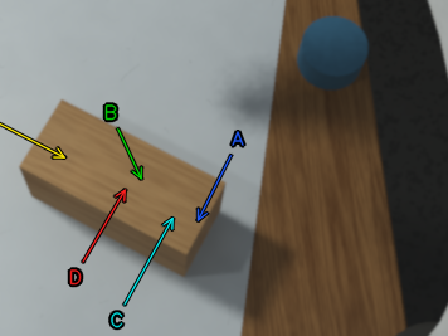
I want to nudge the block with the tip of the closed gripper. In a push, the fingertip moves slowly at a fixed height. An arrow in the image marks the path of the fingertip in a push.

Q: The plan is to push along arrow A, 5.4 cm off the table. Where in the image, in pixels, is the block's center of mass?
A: [123, 189]

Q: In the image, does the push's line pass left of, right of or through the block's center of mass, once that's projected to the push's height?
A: Right of it

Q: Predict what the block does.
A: It slides, and turns clockwise by about 25° (seen from above).
